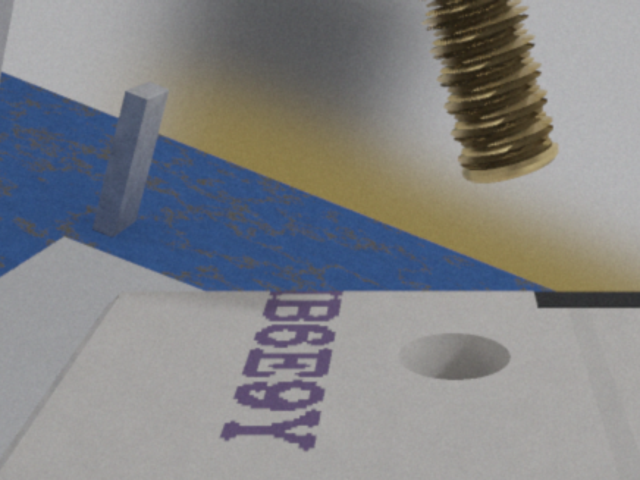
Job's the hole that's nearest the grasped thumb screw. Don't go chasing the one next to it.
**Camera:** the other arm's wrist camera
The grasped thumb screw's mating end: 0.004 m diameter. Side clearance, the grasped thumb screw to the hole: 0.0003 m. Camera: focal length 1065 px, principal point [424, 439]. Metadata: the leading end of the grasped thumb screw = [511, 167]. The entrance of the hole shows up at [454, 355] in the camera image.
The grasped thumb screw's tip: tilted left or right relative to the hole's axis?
right

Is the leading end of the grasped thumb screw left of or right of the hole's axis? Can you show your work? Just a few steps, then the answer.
Tip at [511, 167], hole at [454, 355]
Gap along the axis ≈ 6.9 mm
Pushed straight in, it lands at [504, 331]
Its miss has a component of 50.0 px right
Scale that way ≈ 24.37 px/mm
Offset = 50.0 / 24.37 = 2.1 mm
=> right

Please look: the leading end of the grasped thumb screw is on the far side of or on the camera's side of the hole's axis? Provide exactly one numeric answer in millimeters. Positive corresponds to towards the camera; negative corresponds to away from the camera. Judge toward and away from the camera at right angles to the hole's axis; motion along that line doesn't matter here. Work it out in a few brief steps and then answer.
Tip at [511, 167], hole at [454, 355]
Gap along the axis ≈ 6.9 mm
Pushed straight in, it lands at [504, 331]
Its miss has a component of 24.7 px away from the camera
Scale that way ≈ 9.87 px/mm
Offset = 24.7 / 9.87 = 2.5 mm
=> -2.5
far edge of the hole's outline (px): [456, 333]
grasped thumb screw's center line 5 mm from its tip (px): [480, 35]
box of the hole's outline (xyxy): [398, 333, 510, 379]
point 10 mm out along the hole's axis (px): [458, 98]
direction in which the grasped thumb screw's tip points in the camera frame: [0.27, 0.85, 0.45]
